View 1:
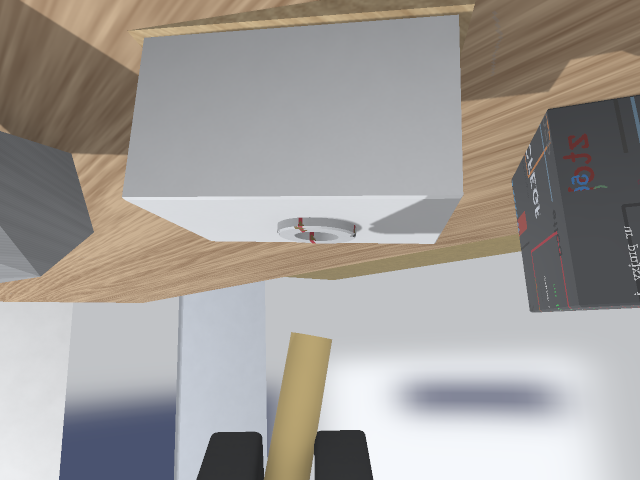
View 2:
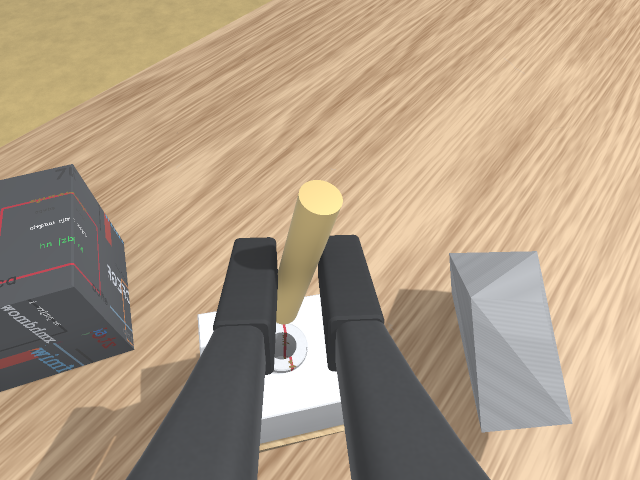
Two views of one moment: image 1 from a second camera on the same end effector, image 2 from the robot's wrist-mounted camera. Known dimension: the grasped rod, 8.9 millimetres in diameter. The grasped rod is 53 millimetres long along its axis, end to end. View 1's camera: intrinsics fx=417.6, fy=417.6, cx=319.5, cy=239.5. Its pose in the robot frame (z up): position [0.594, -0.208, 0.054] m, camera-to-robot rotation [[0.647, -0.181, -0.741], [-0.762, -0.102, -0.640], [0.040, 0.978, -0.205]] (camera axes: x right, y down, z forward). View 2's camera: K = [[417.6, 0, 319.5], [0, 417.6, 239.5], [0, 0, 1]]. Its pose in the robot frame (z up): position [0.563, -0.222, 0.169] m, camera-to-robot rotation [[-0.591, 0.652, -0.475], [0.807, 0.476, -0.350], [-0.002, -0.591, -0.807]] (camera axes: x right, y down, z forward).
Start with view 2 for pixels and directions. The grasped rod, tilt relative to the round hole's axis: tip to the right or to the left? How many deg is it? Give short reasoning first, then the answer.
Tip at (283, 310)
50 mm back along its center line: (317, 207)
If it were straight, that would be at (285, 195)
The difference has a component of 32.2 px to the right
At about 4.92 px/mm, that's 32.2 / 4.92 = 6.5 mm
Its rear end leans asin(6.5 / 50) = 7° that way, so its tip points to the left
=> left, 7 degrees
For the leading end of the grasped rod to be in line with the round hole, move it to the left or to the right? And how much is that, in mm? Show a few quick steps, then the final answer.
Tip at (283, 310), round hole at (282, 345)
Gap along the axis ≈ 21.1 mm
Pushed straight in, it lands at (282, 339)
Its miss has a component of 0.1 px to the right
Scale that way ≈ 2.97 px/mm
Offset = 0.1 / 2.97 = 0.0 mm
=> 0.0 mm
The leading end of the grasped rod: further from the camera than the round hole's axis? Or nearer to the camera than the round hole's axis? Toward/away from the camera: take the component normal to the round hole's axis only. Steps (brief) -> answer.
View 2: tip at (283, 310), round hole at (282, 345)
View 1: tip at (311, 335), round hole at (316, 236)
Let g be the gap along the axis, d the offset away from view 2's camera, and s the offset to the right in view 2
s ≈ 0.0 mm
In view 2 it looks 10.2 mm out along the axis: 0.39 g + 0.92 d = 10.2
In view 1 it looks 21.1 mm out along the axis: 0.98 g + 0.2 d = 21.1
Solving: g = 21.1 mm, d = 2.1 mm
=> further
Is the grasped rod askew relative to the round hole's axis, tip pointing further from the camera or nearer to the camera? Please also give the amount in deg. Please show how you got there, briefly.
If it were straight, the grasped rod would be seen about 28° from end-on
It's seen about 26° from end-on
Its rear end leans 28 - 26 = 2° nearer to the camera, so its tip points further from the camera
=> further, 2 degrees
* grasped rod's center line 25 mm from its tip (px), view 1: (289, 463)
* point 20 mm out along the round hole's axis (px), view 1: (312, 330)
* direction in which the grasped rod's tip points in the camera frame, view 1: [0.17, -0.95, 0.25]
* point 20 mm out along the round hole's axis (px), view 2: (282, 318)
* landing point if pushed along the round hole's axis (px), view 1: (316, 238)
